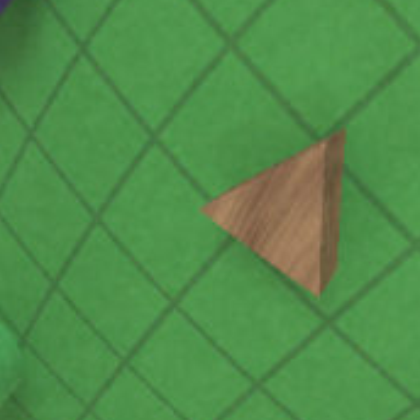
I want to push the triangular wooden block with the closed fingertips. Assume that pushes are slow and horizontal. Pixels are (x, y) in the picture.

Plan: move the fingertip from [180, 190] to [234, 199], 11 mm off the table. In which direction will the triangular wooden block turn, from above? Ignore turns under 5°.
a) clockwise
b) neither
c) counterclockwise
b
